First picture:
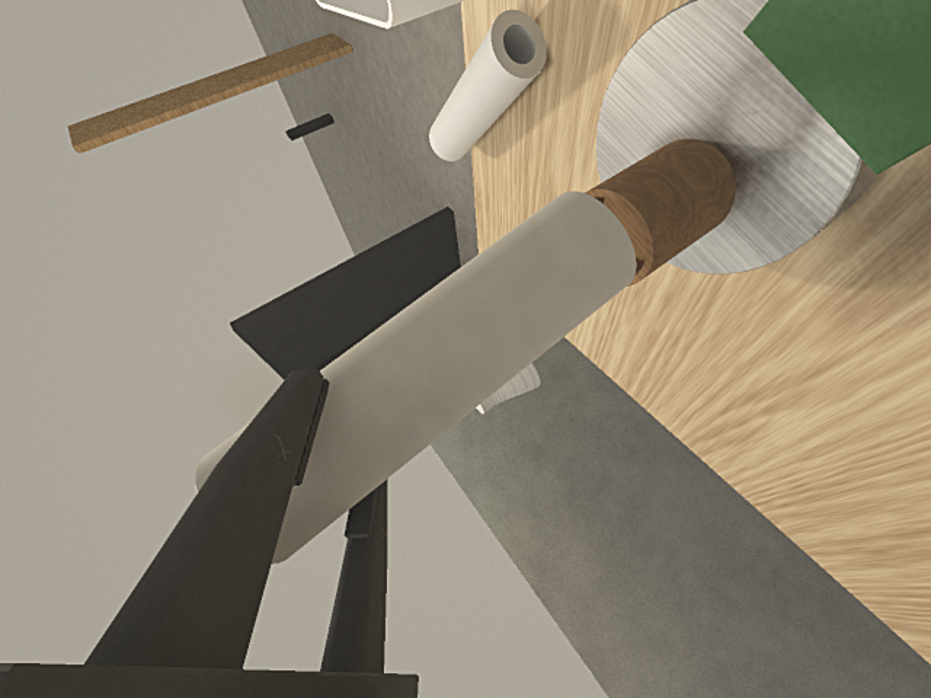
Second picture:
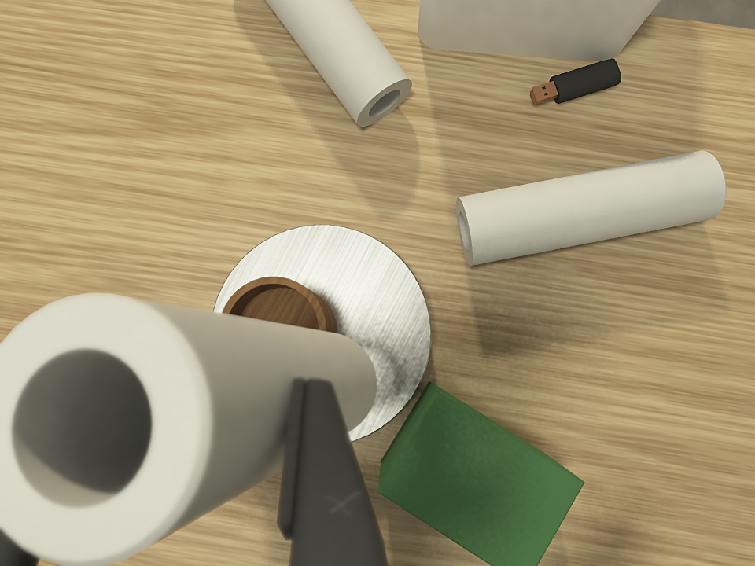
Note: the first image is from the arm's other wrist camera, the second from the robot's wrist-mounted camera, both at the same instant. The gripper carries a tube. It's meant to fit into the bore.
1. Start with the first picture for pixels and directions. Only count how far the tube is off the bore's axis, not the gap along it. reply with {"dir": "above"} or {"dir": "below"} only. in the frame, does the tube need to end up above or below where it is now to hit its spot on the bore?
{"dir": "below"}
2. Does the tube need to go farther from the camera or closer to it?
Farther from the camera, by 31 mm.
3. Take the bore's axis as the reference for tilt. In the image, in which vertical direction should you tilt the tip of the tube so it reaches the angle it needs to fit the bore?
Down
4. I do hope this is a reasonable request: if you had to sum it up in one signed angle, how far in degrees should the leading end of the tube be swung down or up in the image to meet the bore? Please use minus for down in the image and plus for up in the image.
-4°
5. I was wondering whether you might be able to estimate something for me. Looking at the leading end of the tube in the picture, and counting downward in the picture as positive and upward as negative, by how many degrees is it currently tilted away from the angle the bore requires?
-4°
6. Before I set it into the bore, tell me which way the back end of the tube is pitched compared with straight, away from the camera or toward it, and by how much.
Away from the camera by 7°
